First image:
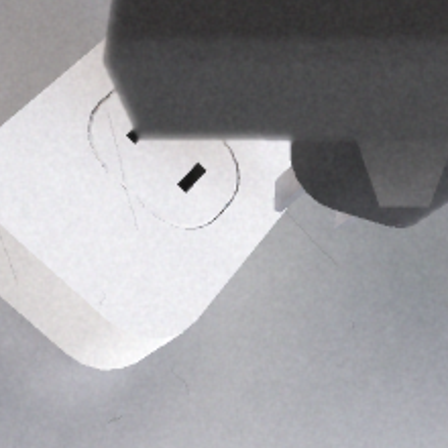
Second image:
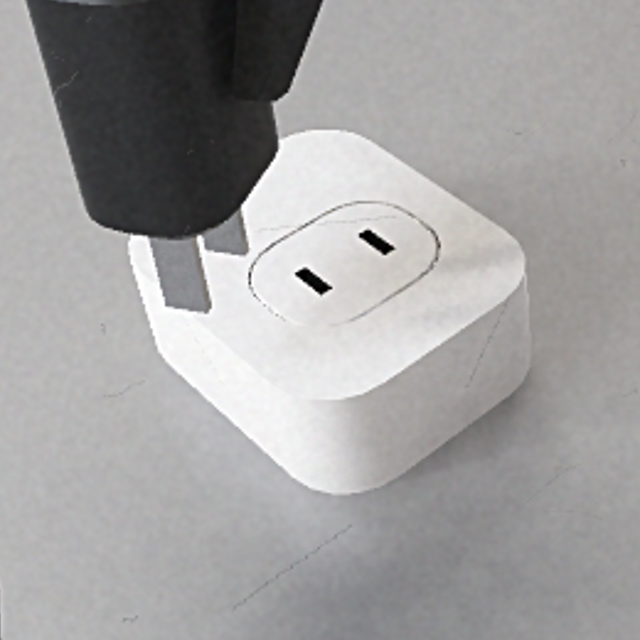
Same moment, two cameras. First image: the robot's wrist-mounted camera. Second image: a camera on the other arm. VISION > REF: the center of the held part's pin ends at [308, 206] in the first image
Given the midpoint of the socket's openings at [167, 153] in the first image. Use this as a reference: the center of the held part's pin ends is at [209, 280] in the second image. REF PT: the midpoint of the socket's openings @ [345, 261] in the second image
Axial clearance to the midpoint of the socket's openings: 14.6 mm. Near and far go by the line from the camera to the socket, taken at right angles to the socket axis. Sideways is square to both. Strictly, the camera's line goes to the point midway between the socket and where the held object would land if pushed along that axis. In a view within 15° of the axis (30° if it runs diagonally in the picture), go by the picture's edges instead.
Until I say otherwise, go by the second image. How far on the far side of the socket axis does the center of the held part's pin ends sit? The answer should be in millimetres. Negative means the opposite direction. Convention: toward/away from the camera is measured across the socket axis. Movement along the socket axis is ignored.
-14.3

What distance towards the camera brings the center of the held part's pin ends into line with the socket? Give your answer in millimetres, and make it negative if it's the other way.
-14.3

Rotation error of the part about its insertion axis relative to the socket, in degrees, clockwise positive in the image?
-31

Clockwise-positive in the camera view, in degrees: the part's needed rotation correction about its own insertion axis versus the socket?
31°

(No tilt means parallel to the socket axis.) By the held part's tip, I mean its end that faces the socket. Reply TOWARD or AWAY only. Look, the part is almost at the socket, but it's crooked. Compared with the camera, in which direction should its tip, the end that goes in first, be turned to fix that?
AWAY

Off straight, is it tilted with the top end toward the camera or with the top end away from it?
Top away

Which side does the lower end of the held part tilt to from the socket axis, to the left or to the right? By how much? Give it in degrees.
1° left

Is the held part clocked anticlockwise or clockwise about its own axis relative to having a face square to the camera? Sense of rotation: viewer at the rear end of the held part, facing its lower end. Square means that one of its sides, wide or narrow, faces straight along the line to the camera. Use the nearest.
Clockwise
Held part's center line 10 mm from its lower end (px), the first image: [335, 184]
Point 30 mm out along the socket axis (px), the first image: [242, 77]
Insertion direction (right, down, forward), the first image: [-0.57, 0.30, 0.77]
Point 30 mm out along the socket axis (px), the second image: [318, 109]
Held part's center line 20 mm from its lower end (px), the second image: [183, 166]
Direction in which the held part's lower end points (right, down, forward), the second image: [0.01, 0.78, 0.62]
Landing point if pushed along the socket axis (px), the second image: [228, 351]
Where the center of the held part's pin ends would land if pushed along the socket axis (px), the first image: [269, 234]

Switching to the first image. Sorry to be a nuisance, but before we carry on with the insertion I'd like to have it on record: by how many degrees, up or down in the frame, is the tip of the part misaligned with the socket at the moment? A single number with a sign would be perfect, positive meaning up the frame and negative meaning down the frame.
-2°

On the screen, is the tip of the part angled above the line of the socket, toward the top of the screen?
No
